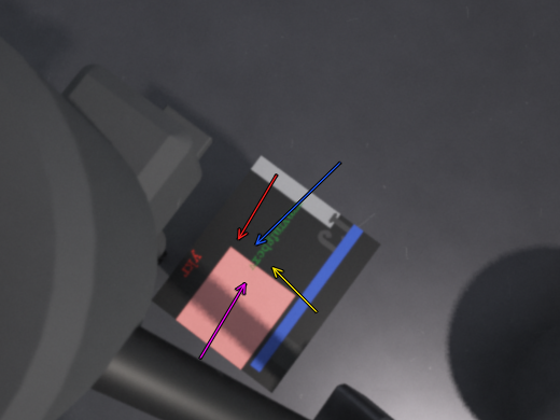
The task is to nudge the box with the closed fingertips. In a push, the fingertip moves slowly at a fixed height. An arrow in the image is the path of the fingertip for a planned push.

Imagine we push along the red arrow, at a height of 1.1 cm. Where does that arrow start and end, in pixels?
From (276, 175) to (238, 238)

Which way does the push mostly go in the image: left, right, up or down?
down

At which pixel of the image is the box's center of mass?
(258, 269)

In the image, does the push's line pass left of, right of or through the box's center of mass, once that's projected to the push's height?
Left of it

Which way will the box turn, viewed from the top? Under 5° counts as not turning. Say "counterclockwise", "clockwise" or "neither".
counterclockwise
